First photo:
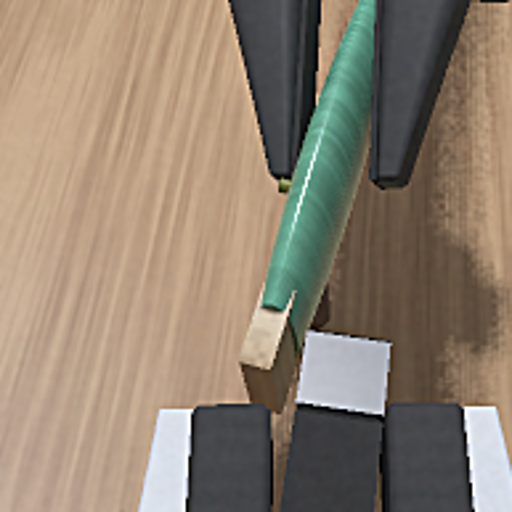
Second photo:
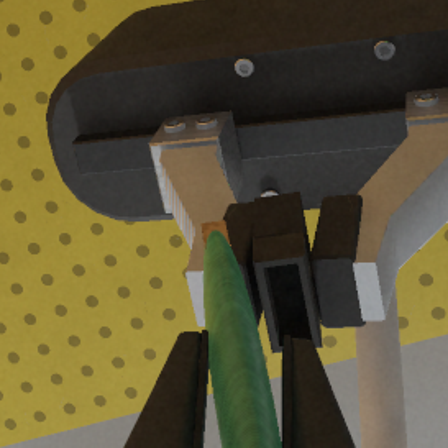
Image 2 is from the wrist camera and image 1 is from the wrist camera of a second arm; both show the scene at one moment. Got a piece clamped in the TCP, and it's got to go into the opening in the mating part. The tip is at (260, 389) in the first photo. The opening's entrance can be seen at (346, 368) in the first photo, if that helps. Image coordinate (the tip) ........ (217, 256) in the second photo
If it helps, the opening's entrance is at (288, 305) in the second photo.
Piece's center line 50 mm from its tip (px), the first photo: (368, 48)
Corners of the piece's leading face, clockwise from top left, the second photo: (201, 223), (224, 220), (232, 289), (210, 292)
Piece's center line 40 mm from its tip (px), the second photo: (246, 415)
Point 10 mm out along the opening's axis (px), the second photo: (289, 341)
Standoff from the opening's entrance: 0.5 mm
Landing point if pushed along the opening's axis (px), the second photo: (217, 255)
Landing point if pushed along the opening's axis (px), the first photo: (259, 393)
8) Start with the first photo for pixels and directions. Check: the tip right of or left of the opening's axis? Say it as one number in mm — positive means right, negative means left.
-9.1
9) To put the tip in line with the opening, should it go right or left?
Right
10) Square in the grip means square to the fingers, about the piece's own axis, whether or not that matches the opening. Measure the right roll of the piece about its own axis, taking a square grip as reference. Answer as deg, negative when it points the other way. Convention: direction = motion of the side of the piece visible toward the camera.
+8
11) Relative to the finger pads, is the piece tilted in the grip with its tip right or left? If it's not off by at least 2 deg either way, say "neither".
Left
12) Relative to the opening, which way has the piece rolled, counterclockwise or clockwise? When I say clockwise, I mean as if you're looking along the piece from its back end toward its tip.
Clockwise
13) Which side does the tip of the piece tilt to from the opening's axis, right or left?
Left
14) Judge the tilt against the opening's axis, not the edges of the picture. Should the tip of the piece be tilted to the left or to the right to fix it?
The tip should be tilted to the right.
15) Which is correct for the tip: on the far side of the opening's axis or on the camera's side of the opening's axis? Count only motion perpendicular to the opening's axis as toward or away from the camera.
Far side
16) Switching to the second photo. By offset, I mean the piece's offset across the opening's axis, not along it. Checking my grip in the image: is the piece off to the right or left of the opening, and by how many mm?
Left, 11.7 mm
